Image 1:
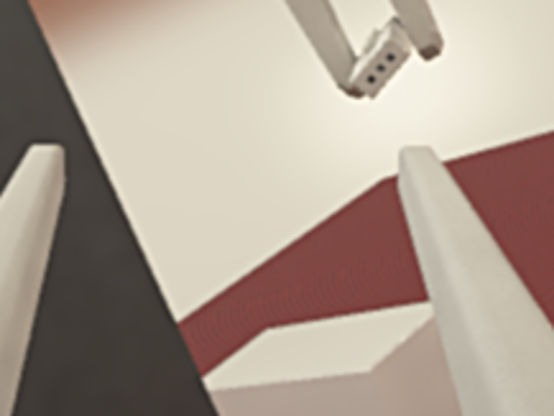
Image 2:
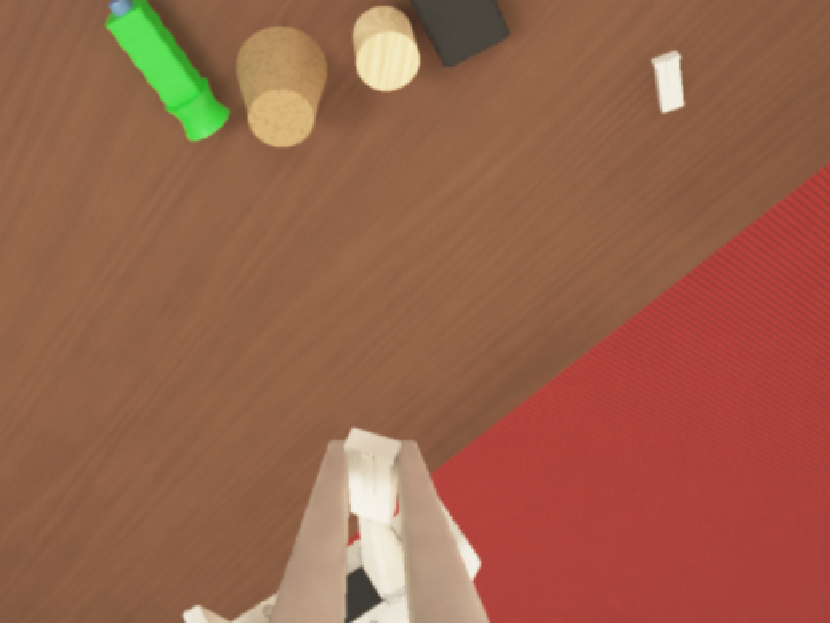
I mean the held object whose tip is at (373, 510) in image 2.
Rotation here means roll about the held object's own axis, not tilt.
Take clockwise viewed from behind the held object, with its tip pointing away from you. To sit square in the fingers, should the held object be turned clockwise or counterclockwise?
counterclockwise

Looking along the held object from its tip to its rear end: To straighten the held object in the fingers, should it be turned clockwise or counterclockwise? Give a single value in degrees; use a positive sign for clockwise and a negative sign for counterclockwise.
+20.2

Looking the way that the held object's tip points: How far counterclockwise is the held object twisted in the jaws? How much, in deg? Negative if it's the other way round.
-20.2

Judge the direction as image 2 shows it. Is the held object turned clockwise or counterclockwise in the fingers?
clockwise
